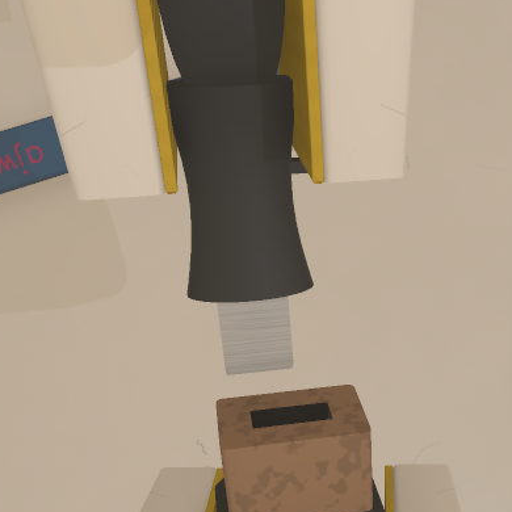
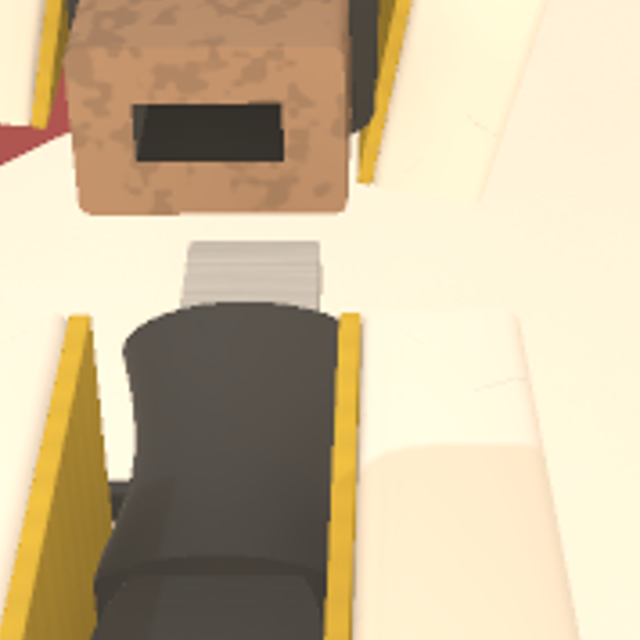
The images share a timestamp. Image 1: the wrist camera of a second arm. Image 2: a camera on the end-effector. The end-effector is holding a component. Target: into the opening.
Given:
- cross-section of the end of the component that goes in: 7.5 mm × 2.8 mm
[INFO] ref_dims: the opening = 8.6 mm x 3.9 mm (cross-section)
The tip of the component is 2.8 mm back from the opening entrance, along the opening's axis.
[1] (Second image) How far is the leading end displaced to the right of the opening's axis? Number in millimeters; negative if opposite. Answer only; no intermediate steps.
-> 3.6
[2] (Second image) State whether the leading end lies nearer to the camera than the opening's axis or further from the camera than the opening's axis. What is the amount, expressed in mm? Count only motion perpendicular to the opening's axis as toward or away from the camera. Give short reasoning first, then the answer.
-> The second image: leading end at (256, 260), opening at (208, 133)
The first image: leading end at (259, 366), opening at (291, 414)
Let g be the gap along the axis, d the offset away from the second image's camera, and s the offset to the right in the second image
s ≈ 3.6 mm
In the second image it looks 6.8 mm out along the axis: 0.51 g + 0.86 d - 0.02 s = 6.8
In the first image it looks 5.7 mm out along the axis: 0.87 g + 0.49 d + 0.04 s = 5.7
Solving: g = 2.8 mm, d = 6.3 mm
Answer: further, 6.3 mm
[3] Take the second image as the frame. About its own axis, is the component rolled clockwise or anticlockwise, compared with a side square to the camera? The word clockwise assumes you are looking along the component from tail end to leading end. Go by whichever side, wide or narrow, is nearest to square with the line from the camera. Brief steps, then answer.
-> Across its leading end, its midline runs from (190, 260) to (321, 259)
Square to the camera, that would run from (191, 253) to (320, 266)
So it's rolled about 8° anticlockwise
Answer: anticlockwise
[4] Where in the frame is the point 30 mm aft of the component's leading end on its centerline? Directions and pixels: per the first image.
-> (228, 77)
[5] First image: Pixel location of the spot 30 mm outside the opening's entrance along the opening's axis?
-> (266, 121)
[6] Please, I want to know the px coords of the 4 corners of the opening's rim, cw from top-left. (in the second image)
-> (130, 104), (281, 103), (284, 161), (135, 162)
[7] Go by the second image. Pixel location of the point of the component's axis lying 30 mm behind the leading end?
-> (218, 614)
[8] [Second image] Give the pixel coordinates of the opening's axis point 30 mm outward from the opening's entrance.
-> (158, 461)
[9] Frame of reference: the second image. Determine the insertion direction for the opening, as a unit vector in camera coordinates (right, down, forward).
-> [0.00, -0.55, 0.83]
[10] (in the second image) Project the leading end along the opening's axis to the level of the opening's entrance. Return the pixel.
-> (258, 233)
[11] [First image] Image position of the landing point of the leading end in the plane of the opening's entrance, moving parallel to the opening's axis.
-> (261, 388)
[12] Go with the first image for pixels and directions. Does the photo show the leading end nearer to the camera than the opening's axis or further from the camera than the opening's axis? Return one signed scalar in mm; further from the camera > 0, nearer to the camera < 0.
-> 6.7
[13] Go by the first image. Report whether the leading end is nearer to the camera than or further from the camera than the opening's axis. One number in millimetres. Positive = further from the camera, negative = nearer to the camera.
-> 6.7
